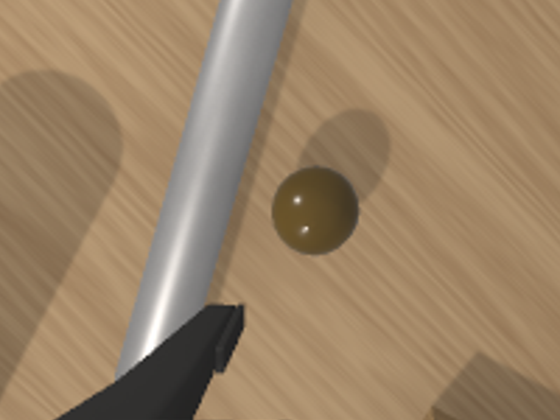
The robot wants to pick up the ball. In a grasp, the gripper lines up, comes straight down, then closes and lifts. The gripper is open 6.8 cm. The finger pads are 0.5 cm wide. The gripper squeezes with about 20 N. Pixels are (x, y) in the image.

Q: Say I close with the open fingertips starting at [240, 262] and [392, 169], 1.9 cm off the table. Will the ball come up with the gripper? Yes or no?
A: Yes
